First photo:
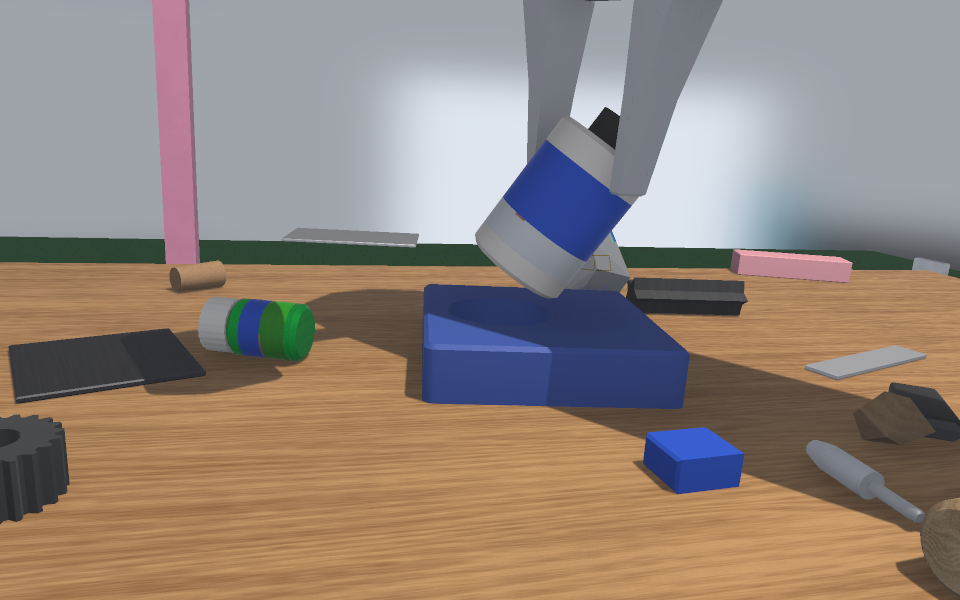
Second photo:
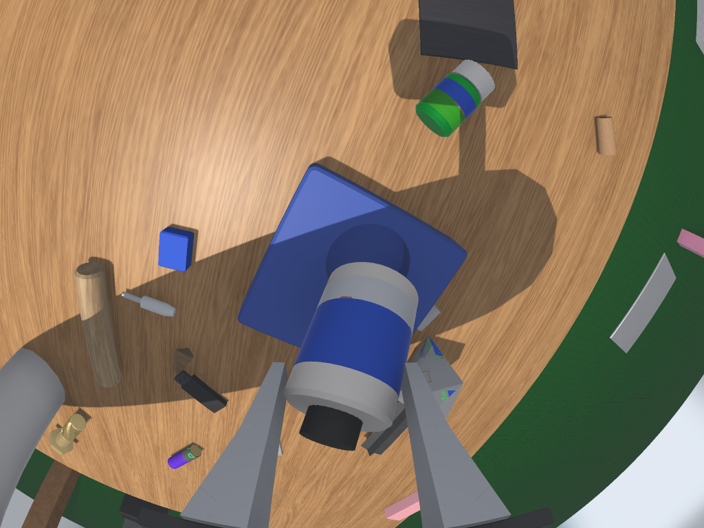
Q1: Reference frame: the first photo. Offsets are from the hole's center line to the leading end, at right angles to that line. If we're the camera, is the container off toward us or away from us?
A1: away from us
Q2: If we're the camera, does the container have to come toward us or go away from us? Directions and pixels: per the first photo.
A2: toward us
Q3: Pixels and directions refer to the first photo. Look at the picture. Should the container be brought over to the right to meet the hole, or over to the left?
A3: left
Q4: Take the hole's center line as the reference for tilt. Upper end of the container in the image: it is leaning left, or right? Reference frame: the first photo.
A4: right
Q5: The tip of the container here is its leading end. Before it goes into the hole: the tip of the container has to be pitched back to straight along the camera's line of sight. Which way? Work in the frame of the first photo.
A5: Toward the lens
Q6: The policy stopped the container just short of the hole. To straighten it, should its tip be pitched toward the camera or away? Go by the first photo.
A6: Its tip should be pitched toward the camera.
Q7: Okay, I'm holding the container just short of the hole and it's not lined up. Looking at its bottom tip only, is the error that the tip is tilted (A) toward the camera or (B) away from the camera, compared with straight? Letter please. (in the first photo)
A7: B
